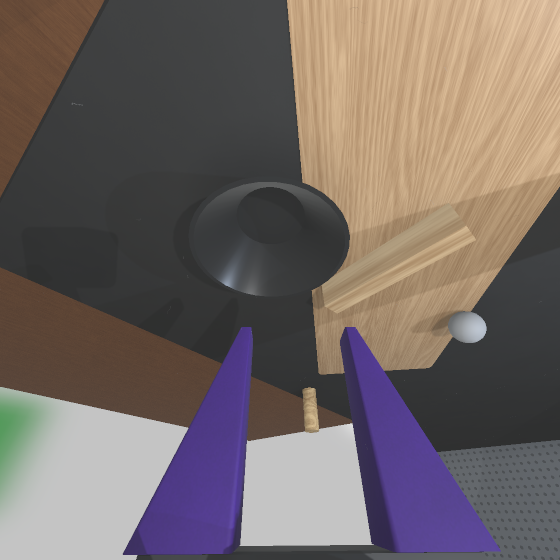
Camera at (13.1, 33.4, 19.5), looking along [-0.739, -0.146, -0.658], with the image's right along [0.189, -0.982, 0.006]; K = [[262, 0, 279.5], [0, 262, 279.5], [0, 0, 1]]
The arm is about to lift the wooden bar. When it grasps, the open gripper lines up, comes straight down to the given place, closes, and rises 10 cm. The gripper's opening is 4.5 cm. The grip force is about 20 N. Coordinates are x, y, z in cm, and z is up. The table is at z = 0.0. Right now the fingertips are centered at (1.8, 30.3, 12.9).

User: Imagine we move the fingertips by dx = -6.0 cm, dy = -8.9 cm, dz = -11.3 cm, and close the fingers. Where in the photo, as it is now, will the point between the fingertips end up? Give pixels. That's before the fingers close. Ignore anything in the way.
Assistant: (363, 271)

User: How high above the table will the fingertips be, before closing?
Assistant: 1.6 cm

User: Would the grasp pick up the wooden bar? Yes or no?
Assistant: No

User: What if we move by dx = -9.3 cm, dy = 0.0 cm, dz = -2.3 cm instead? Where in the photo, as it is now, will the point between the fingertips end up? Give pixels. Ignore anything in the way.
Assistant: (268, 365)

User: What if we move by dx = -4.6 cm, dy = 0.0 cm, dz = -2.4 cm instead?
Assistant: (279, 336)
